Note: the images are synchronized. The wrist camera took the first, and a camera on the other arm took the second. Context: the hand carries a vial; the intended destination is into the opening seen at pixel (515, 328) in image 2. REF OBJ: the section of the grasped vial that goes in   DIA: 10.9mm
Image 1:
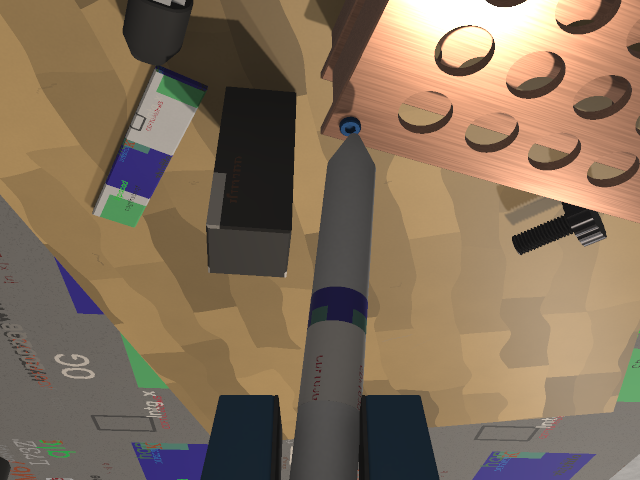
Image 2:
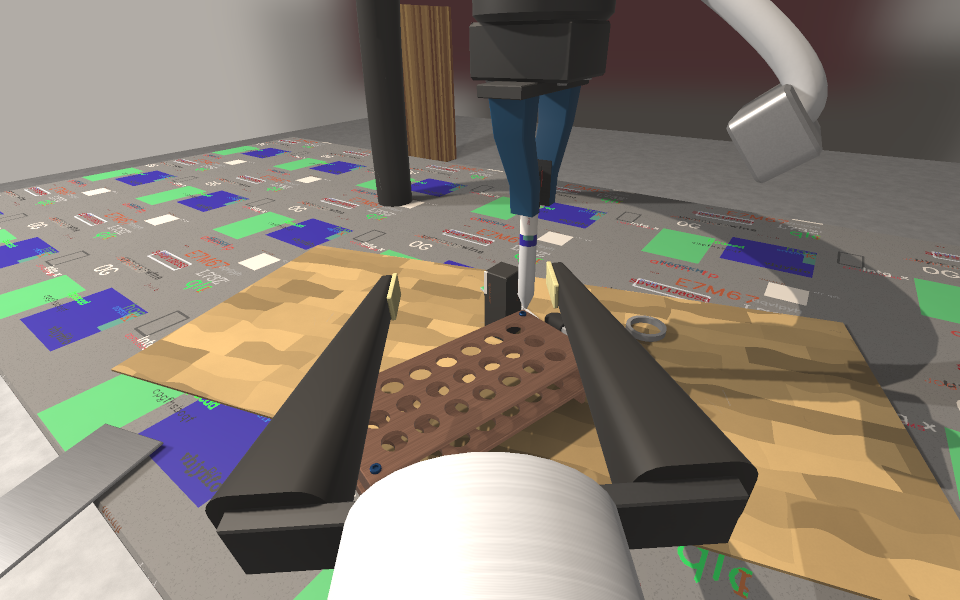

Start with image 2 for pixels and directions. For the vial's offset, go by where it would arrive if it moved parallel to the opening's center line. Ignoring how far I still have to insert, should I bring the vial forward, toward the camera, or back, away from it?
I should bring it forward.

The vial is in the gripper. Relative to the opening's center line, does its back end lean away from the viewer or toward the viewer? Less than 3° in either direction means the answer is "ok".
away
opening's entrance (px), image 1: (425, 113)
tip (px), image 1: (354, 137)
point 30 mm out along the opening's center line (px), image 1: (440, 207)
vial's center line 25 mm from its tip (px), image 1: (346, 222)
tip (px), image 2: (525, 307)
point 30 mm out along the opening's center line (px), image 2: (516, 288)
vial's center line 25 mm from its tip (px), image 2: (526, 272)
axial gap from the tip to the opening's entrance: 6.6 mm
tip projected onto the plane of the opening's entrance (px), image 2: (524, 315)
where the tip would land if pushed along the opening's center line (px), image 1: (353, 118)

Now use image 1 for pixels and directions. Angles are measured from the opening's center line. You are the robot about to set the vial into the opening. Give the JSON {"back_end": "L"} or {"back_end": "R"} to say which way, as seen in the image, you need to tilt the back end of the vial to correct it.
{"back_end": "R"}

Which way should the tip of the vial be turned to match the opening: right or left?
Left
